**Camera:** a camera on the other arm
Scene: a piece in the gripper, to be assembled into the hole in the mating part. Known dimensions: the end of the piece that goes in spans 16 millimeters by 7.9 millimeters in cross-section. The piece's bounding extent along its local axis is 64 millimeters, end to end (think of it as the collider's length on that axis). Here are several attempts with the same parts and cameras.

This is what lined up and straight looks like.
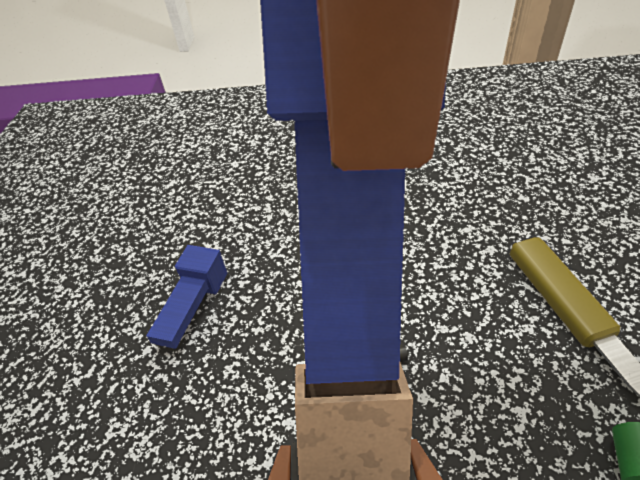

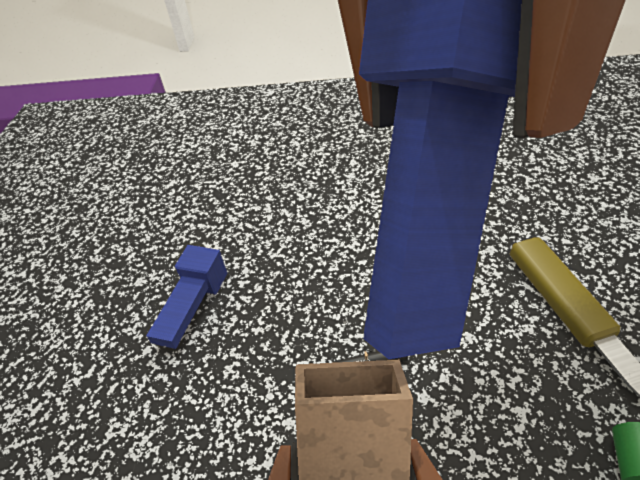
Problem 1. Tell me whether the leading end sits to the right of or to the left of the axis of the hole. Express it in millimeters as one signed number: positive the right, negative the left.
+10.9

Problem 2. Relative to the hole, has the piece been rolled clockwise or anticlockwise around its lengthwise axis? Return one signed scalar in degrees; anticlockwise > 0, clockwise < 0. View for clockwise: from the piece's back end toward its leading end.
+25.6

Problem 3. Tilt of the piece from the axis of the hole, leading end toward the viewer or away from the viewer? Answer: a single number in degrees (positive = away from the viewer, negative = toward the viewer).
-5.9

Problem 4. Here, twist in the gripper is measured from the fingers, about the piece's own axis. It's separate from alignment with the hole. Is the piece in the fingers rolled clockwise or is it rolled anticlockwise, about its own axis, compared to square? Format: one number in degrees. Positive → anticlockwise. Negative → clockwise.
-11.6
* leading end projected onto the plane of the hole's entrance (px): (410, 371)

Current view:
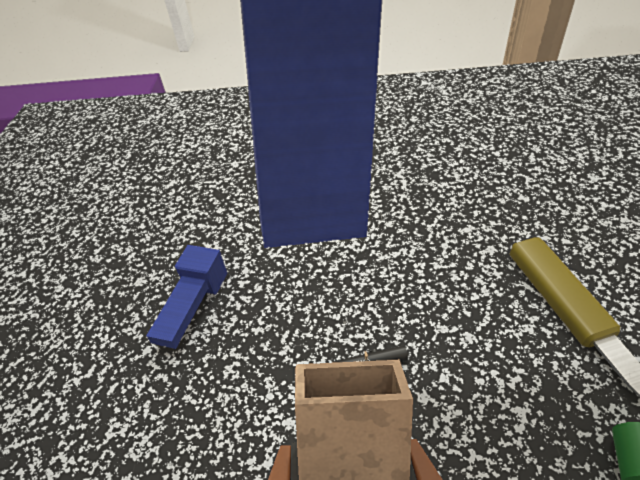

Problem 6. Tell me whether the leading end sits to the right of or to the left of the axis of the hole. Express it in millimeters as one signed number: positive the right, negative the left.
-6.0

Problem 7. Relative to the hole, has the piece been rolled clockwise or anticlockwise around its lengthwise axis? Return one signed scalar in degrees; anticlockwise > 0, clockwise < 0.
+8.2

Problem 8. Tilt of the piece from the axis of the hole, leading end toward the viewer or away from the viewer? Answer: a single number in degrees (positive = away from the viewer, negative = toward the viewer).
+16.1
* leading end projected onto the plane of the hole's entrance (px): (317, 383)

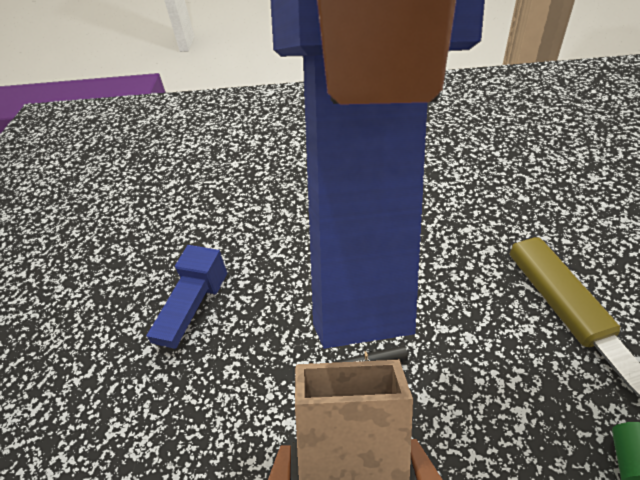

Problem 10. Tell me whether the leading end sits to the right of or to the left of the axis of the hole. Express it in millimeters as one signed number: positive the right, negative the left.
+2.2

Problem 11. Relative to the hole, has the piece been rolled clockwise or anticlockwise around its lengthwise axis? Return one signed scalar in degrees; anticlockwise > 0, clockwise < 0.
+10.9

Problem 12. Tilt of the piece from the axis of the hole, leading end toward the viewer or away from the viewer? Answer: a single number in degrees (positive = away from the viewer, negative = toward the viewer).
+2.4

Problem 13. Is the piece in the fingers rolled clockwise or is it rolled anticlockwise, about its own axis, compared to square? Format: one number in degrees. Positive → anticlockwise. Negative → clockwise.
+20.1
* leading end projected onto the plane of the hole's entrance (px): (362, 381)

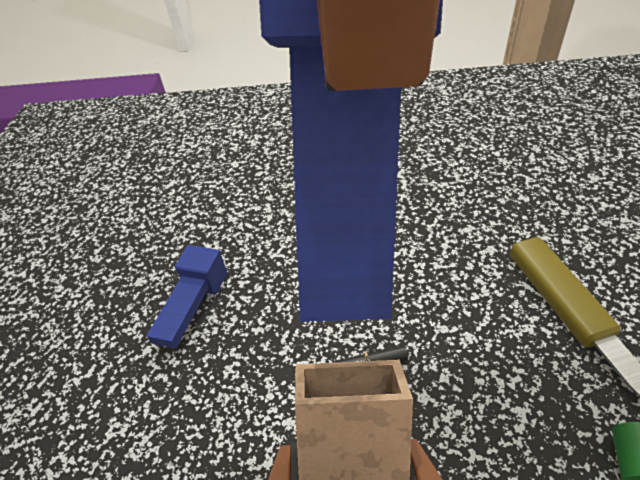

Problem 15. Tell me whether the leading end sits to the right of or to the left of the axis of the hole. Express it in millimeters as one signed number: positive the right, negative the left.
-1.1

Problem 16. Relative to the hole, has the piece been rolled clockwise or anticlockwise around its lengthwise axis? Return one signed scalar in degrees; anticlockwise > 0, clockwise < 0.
0.0

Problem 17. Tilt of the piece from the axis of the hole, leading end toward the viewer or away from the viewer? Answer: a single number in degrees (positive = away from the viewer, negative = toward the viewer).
+2.6

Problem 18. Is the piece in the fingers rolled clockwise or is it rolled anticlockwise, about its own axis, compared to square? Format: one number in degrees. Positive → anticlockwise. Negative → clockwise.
0.0
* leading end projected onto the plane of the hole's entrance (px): (344, 366)

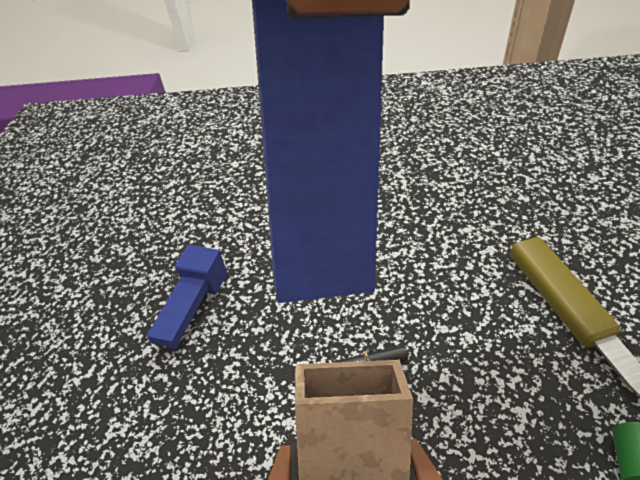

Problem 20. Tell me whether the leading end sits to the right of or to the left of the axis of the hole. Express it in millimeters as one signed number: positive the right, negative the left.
-4.6

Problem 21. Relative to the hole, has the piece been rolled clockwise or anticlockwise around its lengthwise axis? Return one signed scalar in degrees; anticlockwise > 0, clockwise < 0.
+8.0

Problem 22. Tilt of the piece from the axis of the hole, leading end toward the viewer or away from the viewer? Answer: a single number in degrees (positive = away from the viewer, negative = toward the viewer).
+7.2
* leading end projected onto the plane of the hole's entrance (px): (325, 380)
